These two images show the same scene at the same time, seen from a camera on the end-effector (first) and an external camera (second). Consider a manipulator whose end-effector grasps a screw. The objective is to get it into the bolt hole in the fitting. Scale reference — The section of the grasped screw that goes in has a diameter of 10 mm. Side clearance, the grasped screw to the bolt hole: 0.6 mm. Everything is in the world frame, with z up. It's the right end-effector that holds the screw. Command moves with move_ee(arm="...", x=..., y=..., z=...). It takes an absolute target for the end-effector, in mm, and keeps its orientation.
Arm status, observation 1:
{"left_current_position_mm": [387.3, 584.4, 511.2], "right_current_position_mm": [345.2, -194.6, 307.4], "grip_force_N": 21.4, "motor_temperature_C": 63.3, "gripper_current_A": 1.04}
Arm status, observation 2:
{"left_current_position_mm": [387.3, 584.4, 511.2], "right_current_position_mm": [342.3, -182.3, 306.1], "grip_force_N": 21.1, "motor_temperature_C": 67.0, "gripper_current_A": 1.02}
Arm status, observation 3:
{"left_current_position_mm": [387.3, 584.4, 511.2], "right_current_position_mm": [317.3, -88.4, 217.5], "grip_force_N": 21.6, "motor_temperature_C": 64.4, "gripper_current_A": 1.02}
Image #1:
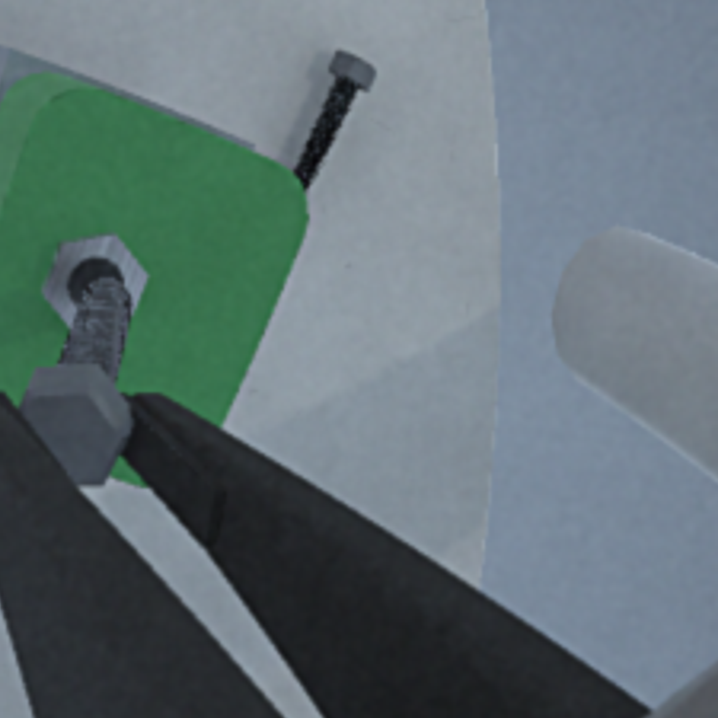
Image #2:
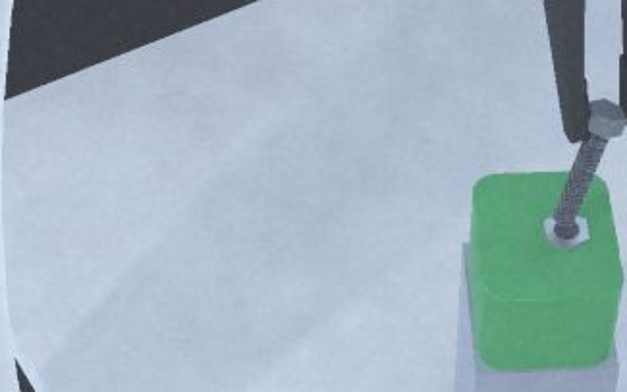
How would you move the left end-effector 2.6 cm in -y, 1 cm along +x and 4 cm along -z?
move_ee(arm="left", x=397.3, y=558.4, z=471.2)

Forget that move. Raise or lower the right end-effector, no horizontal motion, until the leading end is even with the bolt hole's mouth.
move_ee(arm="right", x=317.3, y=-88.4, z=212.6)
